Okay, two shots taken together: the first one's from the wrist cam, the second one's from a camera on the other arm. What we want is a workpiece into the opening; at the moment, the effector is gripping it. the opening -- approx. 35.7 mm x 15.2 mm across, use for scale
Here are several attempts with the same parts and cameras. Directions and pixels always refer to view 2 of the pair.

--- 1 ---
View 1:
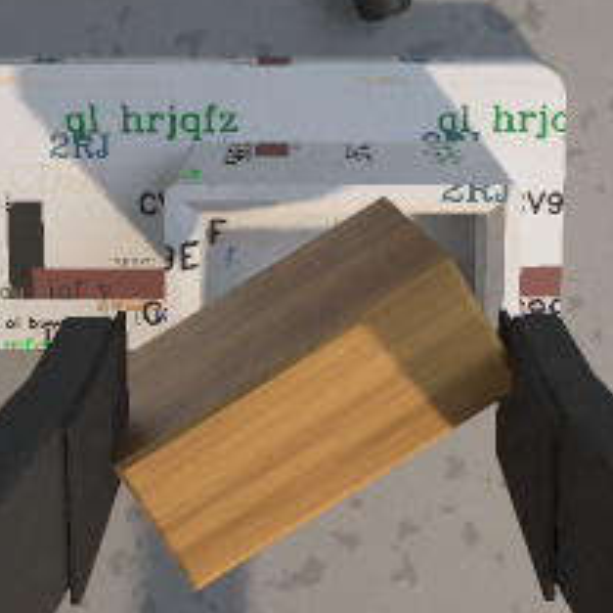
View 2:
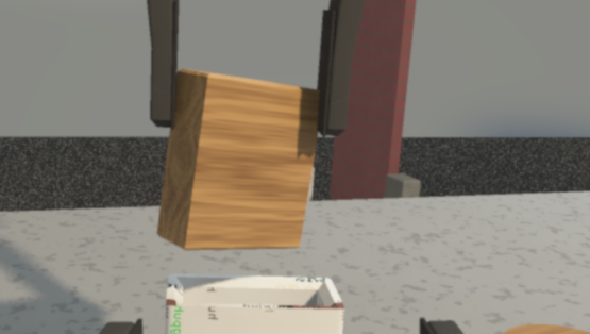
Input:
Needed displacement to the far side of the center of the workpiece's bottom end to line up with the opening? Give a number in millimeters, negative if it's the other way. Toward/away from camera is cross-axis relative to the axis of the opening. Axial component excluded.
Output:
2.3
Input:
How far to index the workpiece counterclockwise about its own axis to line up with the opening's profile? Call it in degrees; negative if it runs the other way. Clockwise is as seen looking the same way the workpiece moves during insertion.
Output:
-31

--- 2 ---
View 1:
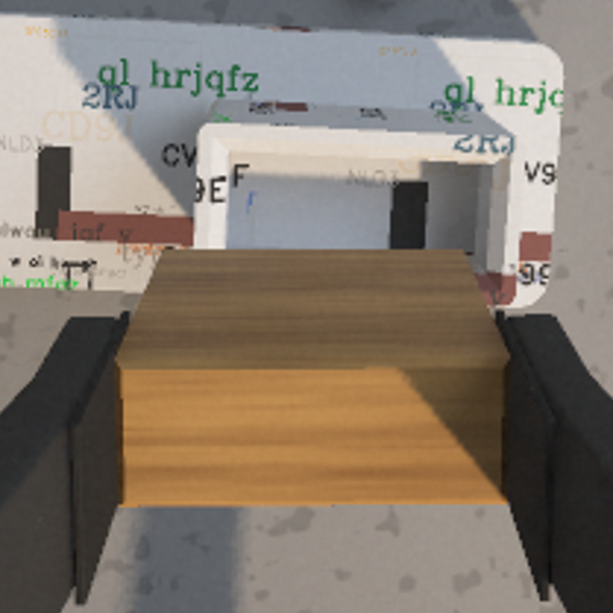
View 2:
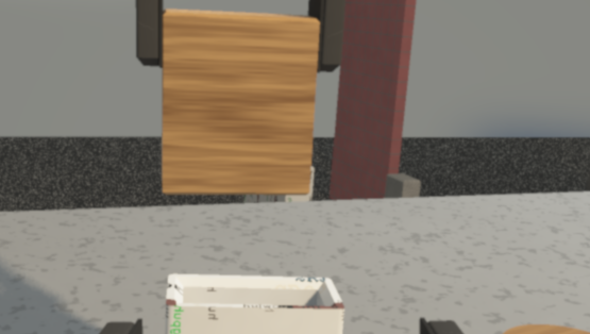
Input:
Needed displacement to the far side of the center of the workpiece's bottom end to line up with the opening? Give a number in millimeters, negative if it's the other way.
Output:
6.0
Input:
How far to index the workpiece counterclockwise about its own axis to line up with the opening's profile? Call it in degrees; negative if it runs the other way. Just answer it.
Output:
-3

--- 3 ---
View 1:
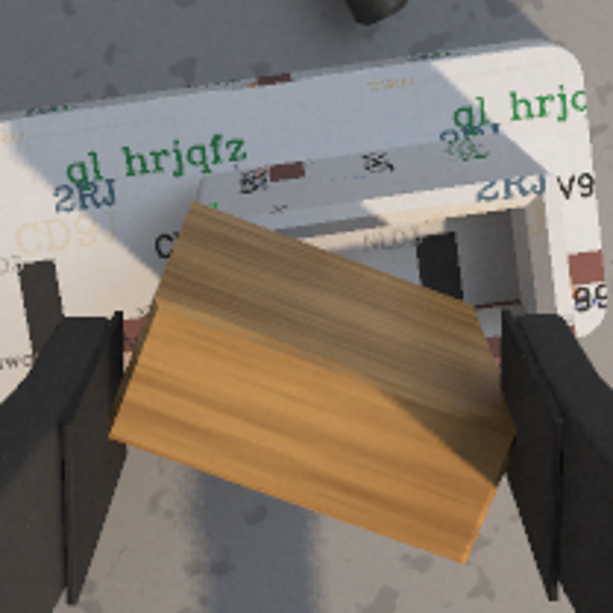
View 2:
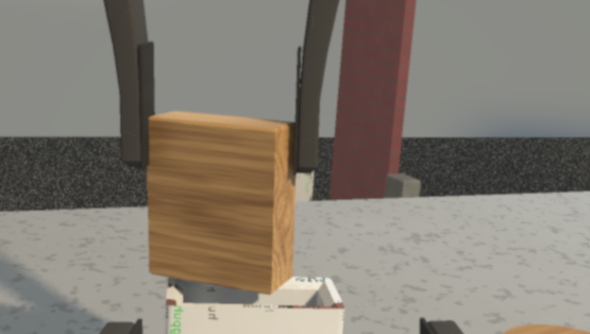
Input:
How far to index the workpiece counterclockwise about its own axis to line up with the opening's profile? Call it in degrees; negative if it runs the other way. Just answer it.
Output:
29
